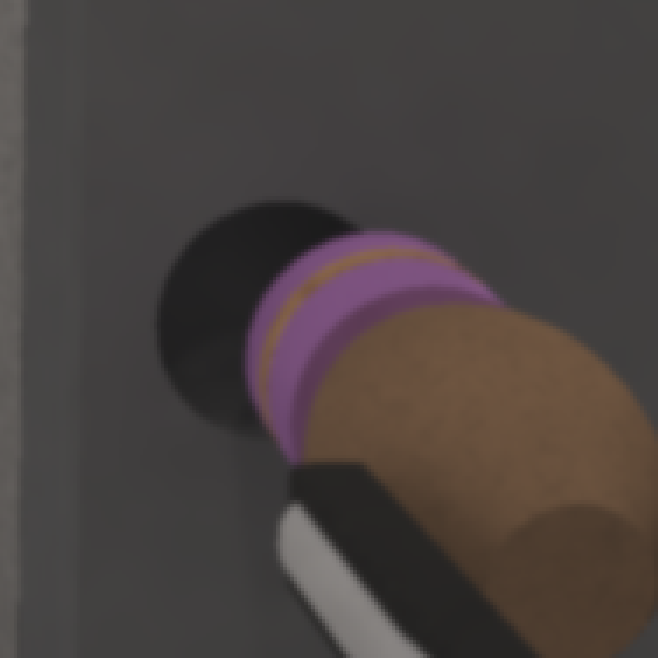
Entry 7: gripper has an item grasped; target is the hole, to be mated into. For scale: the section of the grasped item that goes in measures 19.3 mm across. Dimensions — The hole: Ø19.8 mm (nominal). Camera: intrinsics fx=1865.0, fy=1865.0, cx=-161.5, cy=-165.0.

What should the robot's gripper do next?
Swing the item's rear end 2° up in the image, pivoting on its leading end. Move the item 5.0 mm left. Then guide it straight in.
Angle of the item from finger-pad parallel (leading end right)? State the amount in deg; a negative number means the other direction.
1
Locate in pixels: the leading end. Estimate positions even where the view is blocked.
(348,328)
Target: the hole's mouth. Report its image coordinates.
(277,321)
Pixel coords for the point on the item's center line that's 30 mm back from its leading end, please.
(507,512)
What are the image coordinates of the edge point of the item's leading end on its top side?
(351,241)
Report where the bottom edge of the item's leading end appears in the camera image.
(344,413)
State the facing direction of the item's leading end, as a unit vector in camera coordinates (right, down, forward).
[-0.07, -0.13, 0.99]
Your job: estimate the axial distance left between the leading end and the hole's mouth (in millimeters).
2.5 mm
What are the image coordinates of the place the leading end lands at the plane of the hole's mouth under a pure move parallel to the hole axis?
(337,317)
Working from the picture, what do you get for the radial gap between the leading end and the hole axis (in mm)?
5.0 mm
